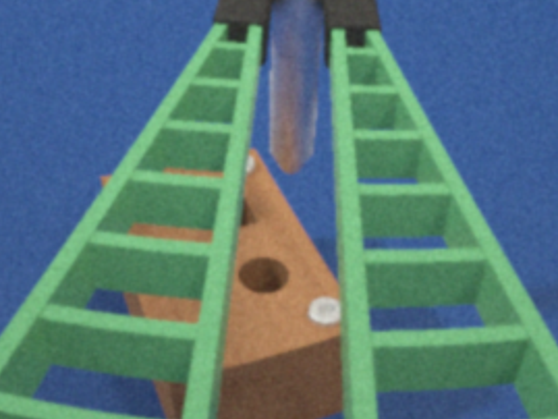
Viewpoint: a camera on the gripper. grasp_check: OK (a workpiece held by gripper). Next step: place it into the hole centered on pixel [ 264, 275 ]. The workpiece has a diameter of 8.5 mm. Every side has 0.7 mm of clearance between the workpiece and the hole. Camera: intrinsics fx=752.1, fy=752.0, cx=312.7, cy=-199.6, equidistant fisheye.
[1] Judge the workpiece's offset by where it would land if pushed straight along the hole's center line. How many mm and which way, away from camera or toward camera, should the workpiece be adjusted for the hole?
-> 13.9 mm toward the camera.

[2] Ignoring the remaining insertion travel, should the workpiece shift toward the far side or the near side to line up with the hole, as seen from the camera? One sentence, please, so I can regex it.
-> It should shift toward the near side.

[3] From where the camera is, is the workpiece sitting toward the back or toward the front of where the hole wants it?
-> back

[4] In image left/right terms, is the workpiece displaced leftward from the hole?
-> No

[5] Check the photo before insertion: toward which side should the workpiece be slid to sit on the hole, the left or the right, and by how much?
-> The left, 4.6 mm

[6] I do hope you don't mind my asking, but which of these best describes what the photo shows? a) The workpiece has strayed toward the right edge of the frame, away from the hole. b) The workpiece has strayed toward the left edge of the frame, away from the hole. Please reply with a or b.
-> a
